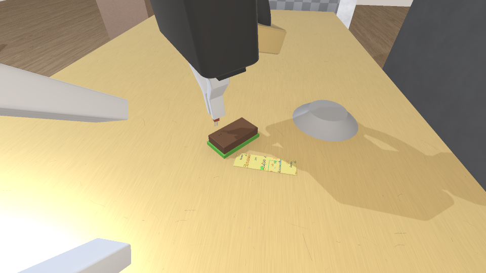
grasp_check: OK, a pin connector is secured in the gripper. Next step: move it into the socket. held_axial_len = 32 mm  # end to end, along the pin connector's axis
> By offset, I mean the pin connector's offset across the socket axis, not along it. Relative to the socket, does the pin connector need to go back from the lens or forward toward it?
Forward toward the lens, 7.6 mm.
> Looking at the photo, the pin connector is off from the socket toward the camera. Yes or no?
No
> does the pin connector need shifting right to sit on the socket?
yes
